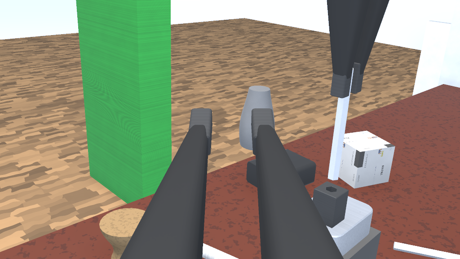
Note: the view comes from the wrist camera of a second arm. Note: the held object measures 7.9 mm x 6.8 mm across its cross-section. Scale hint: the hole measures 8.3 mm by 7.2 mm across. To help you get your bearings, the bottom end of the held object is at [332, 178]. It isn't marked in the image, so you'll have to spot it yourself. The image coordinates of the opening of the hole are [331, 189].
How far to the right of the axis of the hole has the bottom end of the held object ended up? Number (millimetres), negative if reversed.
-0.1

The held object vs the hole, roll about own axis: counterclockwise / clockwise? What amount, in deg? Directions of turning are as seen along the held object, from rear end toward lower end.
Can't tell exactly from this view: somewhere between 19.0° clockwise and 20.0° counterclockwise. A closer look or another angle would help.

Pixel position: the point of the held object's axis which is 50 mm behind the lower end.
[342, 108]

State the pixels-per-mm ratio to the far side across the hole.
0.7

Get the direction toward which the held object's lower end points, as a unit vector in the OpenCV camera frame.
[-0.04, 0.93, 0.37]

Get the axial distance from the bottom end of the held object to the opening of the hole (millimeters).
8.4 mm

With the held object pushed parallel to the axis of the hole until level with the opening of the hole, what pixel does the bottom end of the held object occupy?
[331, 189]

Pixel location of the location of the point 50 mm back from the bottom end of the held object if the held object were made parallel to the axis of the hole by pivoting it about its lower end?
[342, 108]

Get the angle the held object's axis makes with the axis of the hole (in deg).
0.2°

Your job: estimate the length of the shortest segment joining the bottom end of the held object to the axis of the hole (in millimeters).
0.1 mm
